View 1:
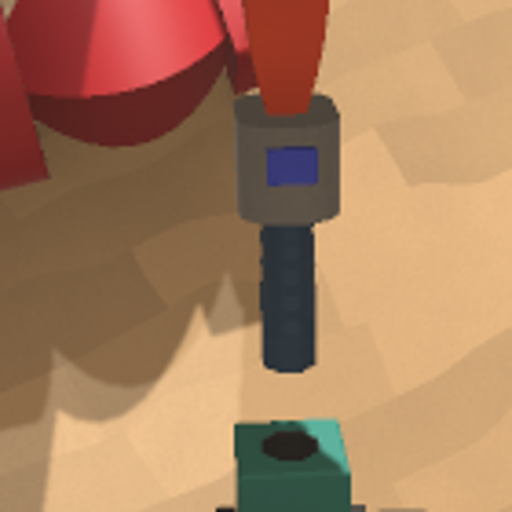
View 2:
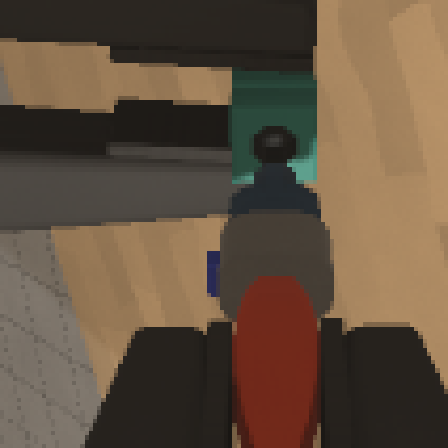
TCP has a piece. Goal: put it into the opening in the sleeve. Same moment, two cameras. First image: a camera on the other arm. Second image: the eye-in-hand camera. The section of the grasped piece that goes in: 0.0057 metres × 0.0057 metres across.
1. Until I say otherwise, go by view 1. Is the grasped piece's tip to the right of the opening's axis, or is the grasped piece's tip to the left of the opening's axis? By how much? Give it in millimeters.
0.0 mm
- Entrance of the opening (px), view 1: (290, 445)
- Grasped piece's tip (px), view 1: (289, 361)
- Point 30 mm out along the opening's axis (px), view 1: (286, 188)
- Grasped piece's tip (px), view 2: (274, 180)
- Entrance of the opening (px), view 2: (274, 146)
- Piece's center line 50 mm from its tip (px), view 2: (276, 400)
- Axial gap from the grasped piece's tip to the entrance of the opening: 10.5 mm
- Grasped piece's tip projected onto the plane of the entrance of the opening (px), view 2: (274, 146)
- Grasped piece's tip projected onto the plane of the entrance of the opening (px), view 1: (290, 445)
